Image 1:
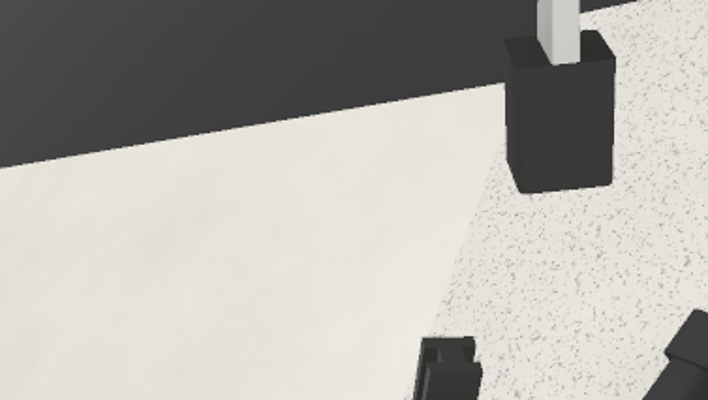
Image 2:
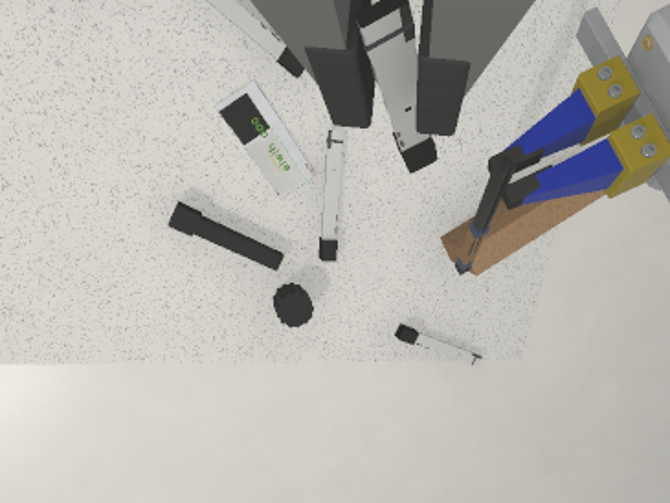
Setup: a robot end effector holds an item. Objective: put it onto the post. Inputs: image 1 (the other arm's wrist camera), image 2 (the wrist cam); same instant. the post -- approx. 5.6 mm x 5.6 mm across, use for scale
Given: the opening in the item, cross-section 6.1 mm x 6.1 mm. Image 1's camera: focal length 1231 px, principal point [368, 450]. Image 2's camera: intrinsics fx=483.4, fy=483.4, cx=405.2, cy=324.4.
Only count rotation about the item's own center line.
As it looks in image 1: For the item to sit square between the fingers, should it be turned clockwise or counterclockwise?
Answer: clockwise
